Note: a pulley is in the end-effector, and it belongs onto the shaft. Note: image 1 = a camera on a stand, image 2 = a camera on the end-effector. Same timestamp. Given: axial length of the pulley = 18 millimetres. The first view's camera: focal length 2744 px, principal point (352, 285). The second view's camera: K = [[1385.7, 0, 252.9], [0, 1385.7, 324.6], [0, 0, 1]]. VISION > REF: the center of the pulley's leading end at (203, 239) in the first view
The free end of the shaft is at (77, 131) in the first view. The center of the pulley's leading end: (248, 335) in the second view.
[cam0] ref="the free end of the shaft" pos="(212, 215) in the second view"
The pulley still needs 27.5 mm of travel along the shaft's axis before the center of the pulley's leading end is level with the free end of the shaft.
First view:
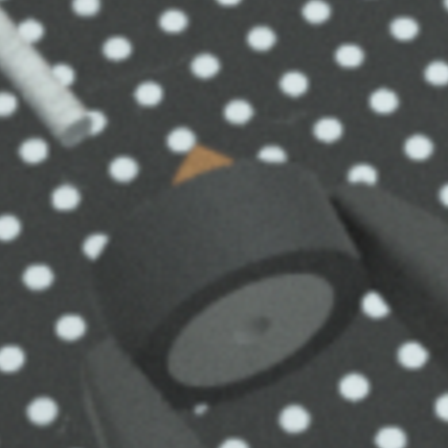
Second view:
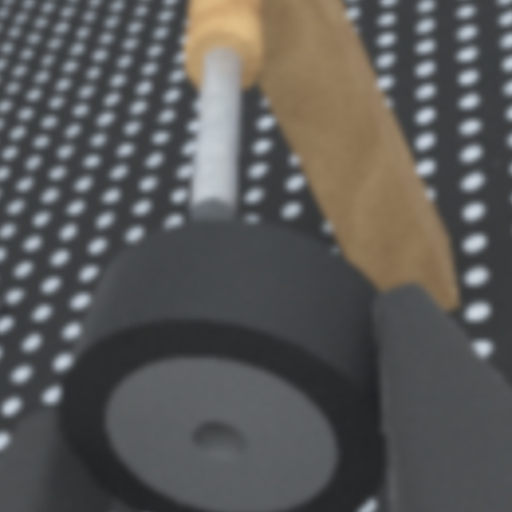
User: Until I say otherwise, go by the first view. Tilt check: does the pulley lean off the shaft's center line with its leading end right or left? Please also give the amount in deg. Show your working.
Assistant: Leading end at (203, 239)
10 mm back along its center line: (230, 289)
If it were straight, that would be at (240, 283)
The difference has a component of 12.4 px left
At about 6.46 px/mm, that's 12.4 / 6.46 = 1.9 mm
Its back end leans asin(1.9 / 10) = 11° that way, so its leading end points right
Answer: 11 degrees right
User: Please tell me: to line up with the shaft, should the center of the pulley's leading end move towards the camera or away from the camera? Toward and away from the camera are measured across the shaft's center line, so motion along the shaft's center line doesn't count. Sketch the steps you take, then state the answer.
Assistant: The first view: leading end at (203, 239), shaft at (77, 131)
The second view: leading end at (248, 335), shaft at (212, 215)
Let g be the gap along the axis, d the offset away from the first view's camera, and s the offset to the right in the first view
s ≈ 4.3 mm
In the first view it looks 25.5 mm out along the axis: 0.86 g + 0.51 d = 25.5
In the second view it looks 5.6 mm across the axis (right is positive): 0.73 d + 0.69 s = 5.6
Solving: g = 27.5 mm, d = 3.6 mm
Answer: towards
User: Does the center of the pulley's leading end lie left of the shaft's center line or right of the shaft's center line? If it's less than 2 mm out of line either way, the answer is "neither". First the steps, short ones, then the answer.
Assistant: Leading end at (203, 239), shaft at (77, 131)
Gap along the axis ≈ 27.5 mm
Pushed straight on, it lands at (105, 122)
Its miss has a component of 26.9 px right
Scale that way ≈ 6.26 px/mm
Offset = 26.9 / 6.26 = 4.3 mm
Answer: right
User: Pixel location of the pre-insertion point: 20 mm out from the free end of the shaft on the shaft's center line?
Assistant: (148, 216)
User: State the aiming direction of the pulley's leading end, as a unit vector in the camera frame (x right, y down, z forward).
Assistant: [-0.43, -0.78, 0.45]
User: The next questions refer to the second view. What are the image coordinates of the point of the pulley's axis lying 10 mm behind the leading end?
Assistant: (233, 391)
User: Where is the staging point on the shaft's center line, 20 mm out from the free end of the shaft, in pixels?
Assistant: (206, 300)
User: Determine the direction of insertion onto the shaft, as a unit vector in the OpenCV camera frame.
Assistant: [0.02, -0.63, 0.78]
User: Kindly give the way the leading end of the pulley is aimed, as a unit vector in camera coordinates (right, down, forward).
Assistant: [0.18, -0.69, 0.70]
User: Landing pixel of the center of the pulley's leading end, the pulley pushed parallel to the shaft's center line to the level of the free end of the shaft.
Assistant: (251, 214)
